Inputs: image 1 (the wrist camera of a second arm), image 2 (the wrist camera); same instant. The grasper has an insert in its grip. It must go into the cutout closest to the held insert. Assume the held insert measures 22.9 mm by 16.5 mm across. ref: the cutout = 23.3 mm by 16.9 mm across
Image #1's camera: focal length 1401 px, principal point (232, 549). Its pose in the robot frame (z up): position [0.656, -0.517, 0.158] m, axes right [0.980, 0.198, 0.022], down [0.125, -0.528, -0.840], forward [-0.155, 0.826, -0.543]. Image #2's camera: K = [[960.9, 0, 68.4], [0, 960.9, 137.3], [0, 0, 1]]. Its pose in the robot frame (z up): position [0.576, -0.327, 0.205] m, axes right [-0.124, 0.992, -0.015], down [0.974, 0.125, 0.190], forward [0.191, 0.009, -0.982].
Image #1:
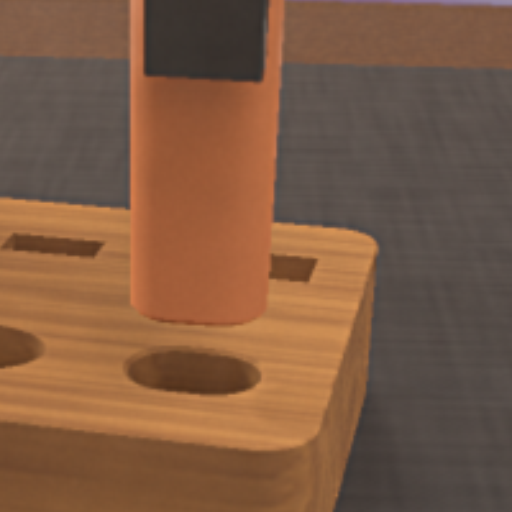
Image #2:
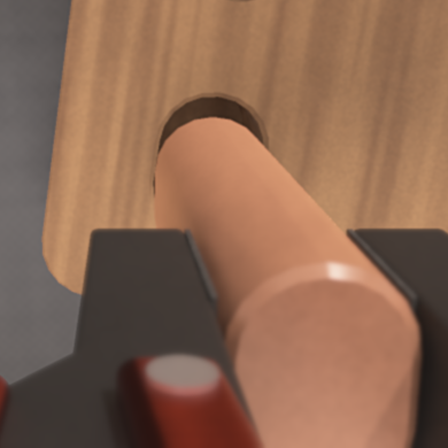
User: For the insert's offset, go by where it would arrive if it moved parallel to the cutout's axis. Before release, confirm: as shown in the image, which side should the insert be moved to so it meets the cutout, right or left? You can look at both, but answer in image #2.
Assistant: Right

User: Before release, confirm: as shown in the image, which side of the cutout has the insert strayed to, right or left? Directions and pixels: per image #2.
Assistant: Left

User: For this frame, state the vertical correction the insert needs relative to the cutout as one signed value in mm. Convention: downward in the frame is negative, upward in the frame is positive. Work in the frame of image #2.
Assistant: +1 mm

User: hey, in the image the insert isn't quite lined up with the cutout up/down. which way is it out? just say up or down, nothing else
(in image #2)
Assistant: down

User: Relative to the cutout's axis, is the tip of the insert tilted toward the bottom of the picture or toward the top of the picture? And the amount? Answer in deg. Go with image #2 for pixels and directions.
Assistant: up, 1.0°

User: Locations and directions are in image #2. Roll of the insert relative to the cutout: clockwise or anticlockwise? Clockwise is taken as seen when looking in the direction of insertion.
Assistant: anticlockwise

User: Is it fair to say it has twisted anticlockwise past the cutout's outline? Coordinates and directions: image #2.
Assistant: Yes

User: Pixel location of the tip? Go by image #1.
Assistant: (198, 308)

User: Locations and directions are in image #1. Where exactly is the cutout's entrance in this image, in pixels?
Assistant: (194, 369)

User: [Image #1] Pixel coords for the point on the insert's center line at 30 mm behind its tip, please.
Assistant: (203, 127)

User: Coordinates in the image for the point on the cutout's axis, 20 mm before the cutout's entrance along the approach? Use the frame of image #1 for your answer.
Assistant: (195, 259)

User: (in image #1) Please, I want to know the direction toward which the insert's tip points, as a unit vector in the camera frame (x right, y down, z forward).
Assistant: [-0.04, 0.85, 0.53]

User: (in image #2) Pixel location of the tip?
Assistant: (209, 191)

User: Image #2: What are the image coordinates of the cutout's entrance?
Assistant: (208, 168)

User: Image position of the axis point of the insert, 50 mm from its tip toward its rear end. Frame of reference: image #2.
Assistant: (281, 324)

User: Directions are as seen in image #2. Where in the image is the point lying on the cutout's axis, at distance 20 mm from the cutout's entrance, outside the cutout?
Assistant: (226, 199)

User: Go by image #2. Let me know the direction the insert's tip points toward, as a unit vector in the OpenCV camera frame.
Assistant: [0.00, -0.21, 0.98]

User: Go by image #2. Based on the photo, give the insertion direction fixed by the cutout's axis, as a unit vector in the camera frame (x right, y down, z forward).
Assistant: [0.02, -0.19, 0.98]

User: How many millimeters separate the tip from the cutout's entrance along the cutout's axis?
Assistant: 12 mm

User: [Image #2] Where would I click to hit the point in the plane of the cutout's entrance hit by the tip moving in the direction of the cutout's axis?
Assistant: (199, 173)

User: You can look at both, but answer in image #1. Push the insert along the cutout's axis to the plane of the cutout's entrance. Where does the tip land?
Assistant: (198, 373)

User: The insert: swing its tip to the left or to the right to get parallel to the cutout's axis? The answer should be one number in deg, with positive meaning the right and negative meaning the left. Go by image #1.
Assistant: 1.0
